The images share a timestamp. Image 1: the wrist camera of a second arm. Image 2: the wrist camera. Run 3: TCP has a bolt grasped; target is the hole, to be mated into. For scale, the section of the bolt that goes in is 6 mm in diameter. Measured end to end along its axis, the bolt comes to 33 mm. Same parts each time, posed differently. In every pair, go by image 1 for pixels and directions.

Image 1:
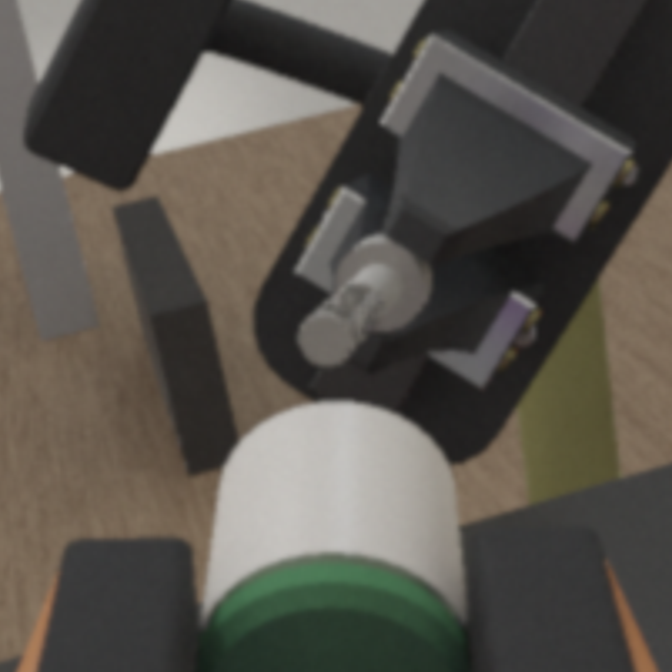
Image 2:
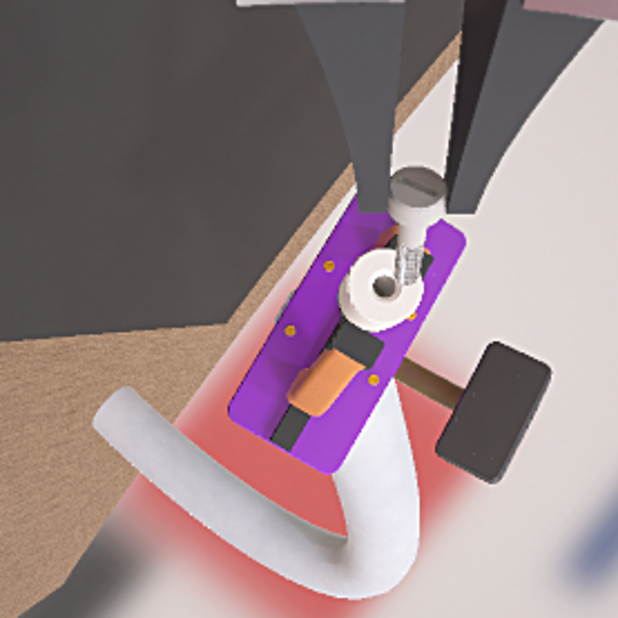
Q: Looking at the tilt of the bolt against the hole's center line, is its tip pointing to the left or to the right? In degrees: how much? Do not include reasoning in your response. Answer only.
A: 13 degrees left
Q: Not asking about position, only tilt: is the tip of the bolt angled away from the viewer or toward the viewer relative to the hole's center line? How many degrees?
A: 17 degrees toward
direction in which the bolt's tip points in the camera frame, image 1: [-0.24, 0.15, -0.96]

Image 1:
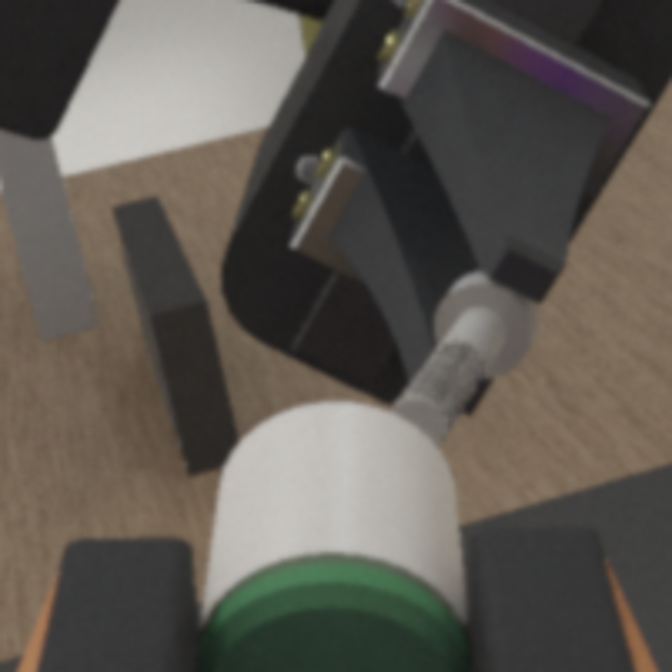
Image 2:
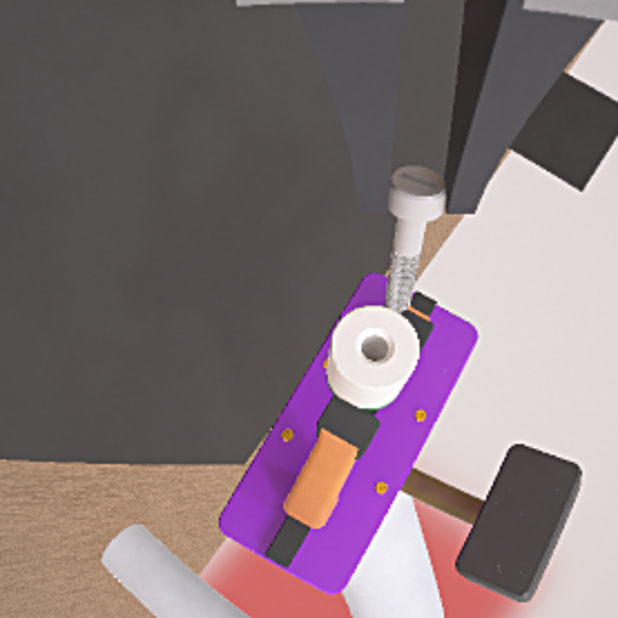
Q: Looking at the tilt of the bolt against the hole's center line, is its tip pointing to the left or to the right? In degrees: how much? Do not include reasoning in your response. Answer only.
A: 17 degrees left
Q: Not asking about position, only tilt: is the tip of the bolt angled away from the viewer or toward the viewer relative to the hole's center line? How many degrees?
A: 11 degrees toward
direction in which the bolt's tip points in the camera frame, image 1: [-0.32, 0.25, -0.91]

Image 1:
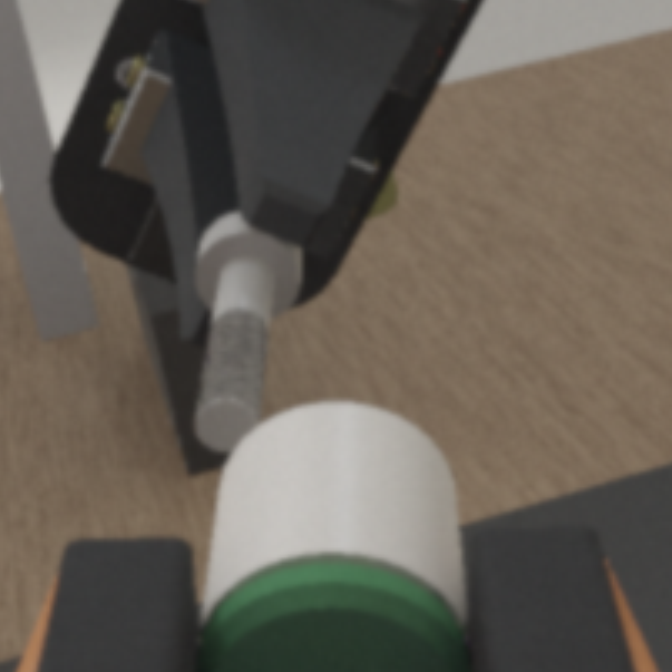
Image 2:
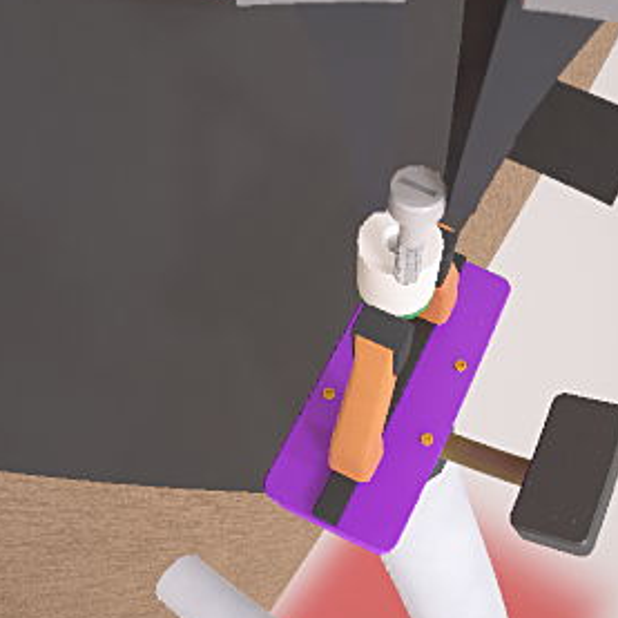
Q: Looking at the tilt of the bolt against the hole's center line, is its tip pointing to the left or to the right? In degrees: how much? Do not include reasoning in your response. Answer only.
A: 0 degrees
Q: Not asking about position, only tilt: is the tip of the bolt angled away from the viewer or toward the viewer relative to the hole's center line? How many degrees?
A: 0 degrees
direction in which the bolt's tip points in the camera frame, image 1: [-0.02, 0.44, -0.90]
